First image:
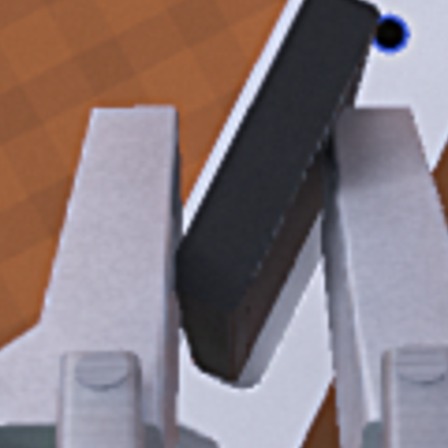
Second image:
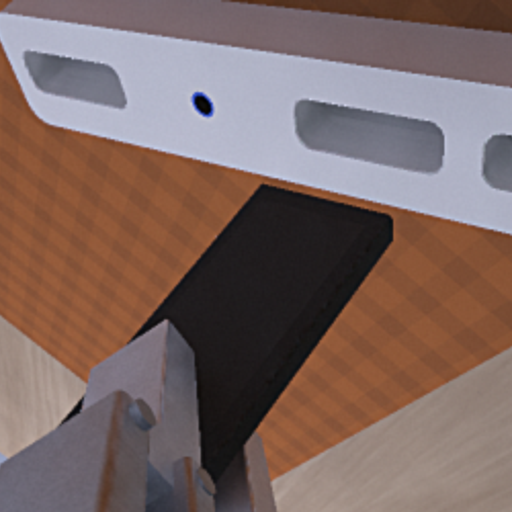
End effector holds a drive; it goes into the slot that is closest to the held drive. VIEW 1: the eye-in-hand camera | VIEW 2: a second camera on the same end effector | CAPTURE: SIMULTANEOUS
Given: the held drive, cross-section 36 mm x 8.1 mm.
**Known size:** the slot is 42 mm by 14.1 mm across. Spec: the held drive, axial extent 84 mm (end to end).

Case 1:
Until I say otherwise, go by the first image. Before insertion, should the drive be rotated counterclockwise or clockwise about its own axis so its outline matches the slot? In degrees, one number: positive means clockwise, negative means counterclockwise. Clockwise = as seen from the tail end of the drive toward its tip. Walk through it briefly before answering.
Across its tip, its midline runs from (238, 265) to (283, 286)
Matched to the slot, that would run from (238, 265) to (283, 286)
So it's rolled about 0°
Final answer: 0

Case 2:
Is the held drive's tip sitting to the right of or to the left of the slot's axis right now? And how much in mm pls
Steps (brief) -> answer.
Tip at (261, 276), slot at (268, 278)
Gap along the axis ≈ 28.4 mm
Pushed straight in, it lands at (258, 301)
Its miss has a component of 10.0 px left
Scale that way ≈ 5.44 px/mm
Offset = 10.0 / 5.44 = 1.8 mm
Final answer: 1.8 mm left

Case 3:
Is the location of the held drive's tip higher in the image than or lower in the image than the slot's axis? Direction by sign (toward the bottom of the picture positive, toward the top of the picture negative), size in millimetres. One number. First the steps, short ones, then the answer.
Tip at (261, 276), slot at (268, 278)
Gap along the axis ≈ 28.4 mm
Pushed straight in, it lands at (258, 301)
Its miss has a component of 23.1 px toward the bottom of the picture
Scale that way ≈ 5.38 px/mm
Offset = 23.1 / 5.38 = 4.3 mm
Final answer: 4.3

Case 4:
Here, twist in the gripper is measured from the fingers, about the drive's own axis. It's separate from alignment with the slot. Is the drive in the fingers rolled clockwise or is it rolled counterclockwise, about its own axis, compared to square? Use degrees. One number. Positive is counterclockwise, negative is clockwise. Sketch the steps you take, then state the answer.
Across its tip, its midline runs from (238, 265) to (283, 286)
Square in the fingers, that would run from (236, 276) to (286, 275)
So it's rolled about 27° clockwise
Final answer: -27

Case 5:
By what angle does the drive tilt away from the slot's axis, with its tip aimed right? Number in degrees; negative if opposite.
0

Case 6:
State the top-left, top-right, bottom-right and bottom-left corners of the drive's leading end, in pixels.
(286, 168), (331, 190), (235, 385), (190, 364)

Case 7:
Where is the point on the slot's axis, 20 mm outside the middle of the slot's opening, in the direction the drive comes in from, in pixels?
(271, 259)

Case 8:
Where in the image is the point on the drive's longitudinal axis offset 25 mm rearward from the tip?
(264, 248)

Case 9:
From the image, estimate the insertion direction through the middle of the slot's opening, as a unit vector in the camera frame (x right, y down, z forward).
[-0.04, 0.13, 0.99]

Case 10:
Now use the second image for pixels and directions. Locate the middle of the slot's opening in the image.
(365, 136)

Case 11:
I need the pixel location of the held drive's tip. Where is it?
(324, 212)

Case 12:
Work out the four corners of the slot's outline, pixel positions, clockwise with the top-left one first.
(291, 97), (444, 125), (442, 176), (298, 145)

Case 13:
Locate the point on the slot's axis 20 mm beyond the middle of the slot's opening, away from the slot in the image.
(325, 186)

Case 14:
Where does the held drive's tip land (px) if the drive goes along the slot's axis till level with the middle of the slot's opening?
(382, 138)

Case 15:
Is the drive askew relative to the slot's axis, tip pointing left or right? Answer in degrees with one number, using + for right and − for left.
0
